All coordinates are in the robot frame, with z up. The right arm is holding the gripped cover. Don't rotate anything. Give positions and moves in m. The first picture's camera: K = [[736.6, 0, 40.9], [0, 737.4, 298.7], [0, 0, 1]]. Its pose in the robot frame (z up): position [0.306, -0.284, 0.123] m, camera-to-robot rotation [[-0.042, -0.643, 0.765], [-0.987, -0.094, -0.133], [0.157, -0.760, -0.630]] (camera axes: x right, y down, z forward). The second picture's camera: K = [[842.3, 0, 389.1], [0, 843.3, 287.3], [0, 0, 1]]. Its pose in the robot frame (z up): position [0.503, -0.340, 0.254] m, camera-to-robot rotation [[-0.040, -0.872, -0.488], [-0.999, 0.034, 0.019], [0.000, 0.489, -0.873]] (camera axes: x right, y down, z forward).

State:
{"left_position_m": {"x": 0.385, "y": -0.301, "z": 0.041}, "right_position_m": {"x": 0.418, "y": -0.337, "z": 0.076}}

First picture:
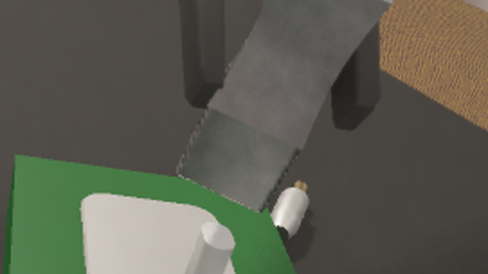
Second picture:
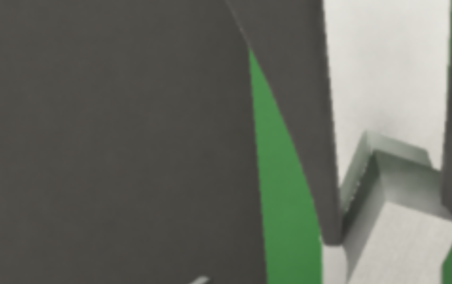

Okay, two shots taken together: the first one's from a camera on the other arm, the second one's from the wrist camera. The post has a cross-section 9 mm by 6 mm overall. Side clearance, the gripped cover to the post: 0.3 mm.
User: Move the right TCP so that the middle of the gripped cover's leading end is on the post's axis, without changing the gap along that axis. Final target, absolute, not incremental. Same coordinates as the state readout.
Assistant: {"x": 0.411, "y": -0.337, "z": 0.076}
